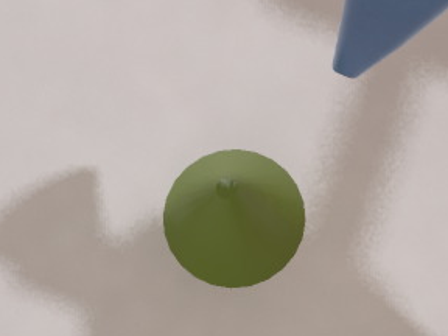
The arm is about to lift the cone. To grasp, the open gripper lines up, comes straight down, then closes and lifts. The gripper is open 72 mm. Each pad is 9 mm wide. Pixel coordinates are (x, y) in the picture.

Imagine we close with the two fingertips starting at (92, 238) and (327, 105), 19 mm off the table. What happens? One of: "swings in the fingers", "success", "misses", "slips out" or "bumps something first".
slips out
